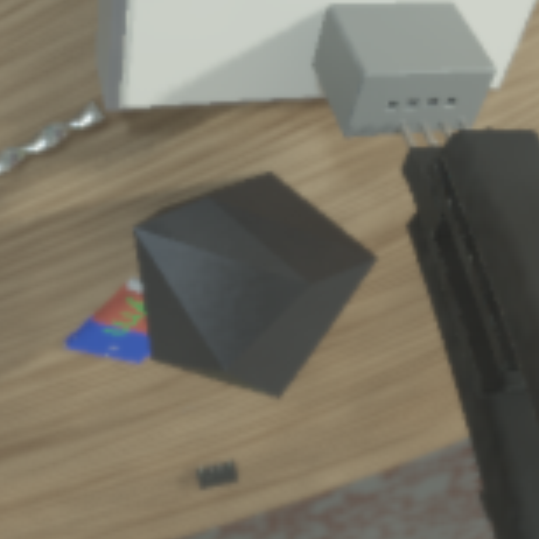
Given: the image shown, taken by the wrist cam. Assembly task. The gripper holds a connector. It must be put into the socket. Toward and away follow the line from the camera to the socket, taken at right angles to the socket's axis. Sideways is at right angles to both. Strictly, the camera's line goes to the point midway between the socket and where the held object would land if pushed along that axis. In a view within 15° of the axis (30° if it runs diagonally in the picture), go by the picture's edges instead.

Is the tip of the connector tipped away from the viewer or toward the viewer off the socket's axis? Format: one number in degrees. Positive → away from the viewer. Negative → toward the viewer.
0
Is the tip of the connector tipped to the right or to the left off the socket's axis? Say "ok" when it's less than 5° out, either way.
ok
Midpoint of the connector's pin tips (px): (431, 121)
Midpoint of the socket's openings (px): (422, 104)
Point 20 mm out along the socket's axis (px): (472, 204)
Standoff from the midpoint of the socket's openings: 3.8 mm
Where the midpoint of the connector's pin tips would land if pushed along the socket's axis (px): (422, 104)
